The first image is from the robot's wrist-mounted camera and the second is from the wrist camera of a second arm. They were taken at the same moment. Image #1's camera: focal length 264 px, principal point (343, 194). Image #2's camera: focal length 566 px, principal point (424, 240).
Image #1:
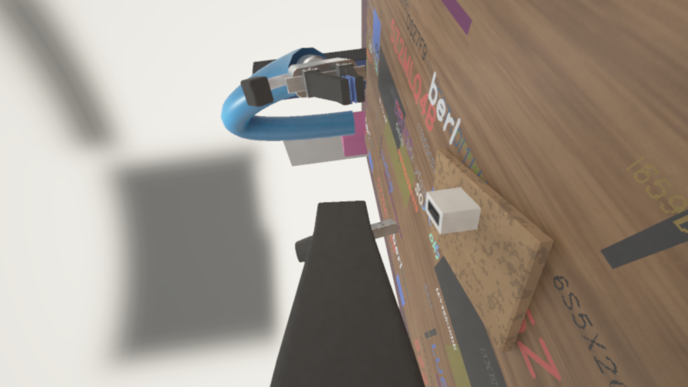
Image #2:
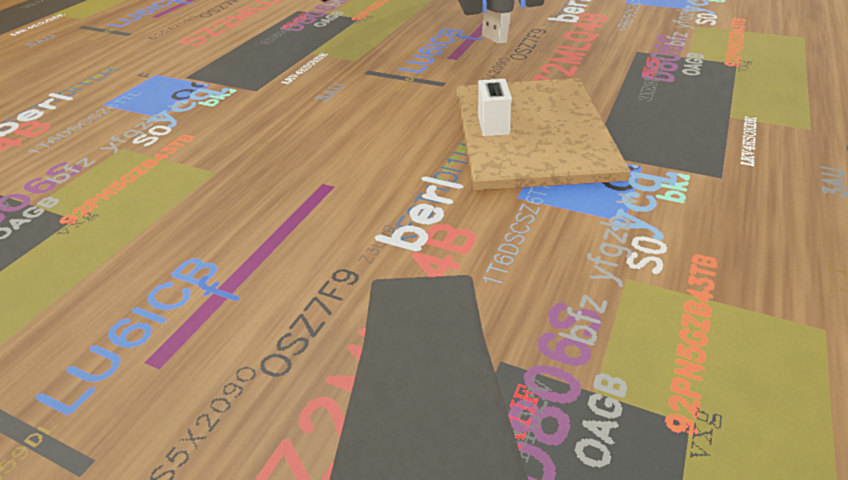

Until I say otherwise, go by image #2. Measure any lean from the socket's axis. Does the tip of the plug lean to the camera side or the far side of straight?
It leans to the camera side, by 5.6°.

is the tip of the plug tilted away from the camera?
no

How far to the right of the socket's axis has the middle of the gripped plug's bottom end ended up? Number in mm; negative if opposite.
-0.8

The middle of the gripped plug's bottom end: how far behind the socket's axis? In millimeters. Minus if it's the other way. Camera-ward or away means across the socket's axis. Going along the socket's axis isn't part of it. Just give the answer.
5.7

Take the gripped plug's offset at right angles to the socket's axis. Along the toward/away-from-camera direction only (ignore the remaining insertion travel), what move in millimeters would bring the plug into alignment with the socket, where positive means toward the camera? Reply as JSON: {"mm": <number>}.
{"mm": 5.7}

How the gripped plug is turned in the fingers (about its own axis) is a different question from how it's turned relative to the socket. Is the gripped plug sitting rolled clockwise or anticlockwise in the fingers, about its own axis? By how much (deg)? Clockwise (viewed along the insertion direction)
anticlockwise, 27.9°

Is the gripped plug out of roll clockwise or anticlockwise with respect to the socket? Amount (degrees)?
anticlockwise, 27.3°

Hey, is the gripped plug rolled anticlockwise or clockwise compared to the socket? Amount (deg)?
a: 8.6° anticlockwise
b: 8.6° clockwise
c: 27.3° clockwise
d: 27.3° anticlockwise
d
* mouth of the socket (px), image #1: (433, 212)
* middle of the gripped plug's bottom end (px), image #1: (395, 225)
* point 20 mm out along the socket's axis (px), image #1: (390, 217)
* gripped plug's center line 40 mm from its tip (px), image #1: (307, 249)
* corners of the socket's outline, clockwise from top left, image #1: (428, 200), (439, 215), (438, 224), (428, 209)
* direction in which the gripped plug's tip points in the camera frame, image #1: [0.97, -0.26, 0.04]
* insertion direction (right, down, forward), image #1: [0.99, -0.13, 0.02]
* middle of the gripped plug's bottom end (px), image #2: (494, 39)
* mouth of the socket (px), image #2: (494, 89)
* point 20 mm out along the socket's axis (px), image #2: (495, 43)
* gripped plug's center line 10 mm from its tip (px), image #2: (497, 13)
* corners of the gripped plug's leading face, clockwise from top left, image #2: (481, 35), (490, 34), (507, 42), (498, 44)
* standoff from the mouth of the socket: 19.5 mm
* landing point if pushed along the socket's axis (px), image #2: (492, 83)
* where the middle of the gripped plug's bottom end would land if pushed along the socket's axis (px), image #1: (438, 219)

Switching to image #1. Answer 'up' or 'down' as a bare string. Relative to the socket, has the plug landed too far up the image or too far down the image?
down

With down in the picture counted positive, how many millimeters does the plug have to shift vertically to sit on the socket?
-3.5 mm
